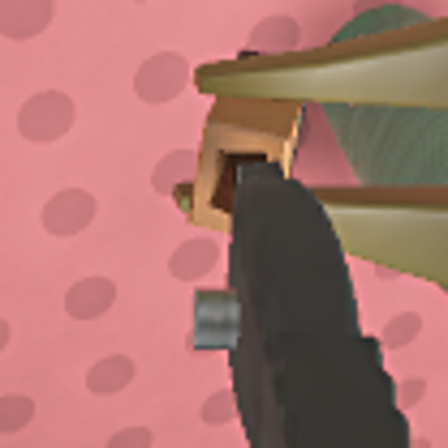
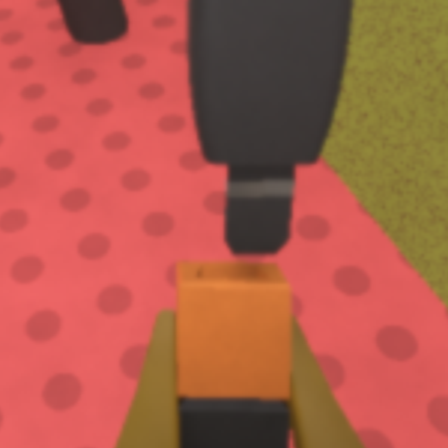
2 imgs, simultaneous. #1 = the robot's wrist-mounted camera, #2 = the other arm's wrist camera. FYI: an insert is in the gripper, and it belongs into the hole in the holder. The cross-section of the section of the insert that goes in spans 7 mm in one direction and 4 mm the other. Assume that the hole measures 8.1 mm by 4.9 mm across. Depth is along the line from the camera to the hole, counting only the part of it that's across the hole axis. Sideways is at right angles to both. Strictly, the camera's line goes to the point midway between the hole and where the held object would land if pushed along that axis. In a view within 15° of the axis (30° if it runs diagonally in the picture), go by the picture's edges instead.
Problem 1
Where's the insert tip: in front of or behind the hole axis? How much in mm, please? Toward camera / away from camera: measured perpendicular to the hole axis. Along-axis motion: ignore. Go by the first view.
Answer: in front, 2.2 mm
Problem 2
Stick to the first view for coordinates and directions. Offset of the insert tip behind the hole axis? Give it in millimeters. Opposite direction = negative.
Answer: -2.2
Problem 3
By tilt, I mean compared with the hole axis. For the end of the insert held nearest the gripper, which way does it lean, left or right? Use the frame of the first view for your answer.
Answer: right
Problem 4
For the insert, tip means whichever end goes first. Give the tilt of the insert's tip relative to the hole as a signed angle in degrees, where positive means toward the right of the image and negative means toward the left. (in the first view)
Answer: -14°
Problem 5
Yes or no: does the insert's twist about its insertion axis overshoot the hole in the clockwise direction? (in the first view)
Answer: No
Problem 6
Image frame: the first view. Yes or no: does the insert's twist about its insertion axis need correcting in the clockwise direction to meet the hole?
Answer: Yes
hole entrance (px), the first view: [237, 183]
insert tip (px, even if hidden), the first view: [254, 182]
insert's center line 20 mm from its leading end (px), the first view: [278, 282]
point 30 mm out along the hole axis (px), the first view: [180, 330]
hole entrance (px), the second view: [231, 271]
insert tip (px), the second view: [251, 249]
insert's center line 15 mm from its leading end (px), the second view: [260, 117]
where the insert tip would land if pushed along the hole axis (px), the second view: [251, 277]
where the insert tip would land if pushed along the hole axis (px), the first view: [258, 170]
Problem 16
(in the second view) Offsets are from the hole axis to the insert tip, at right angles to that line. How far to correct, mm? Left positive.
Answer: 2.2 mm
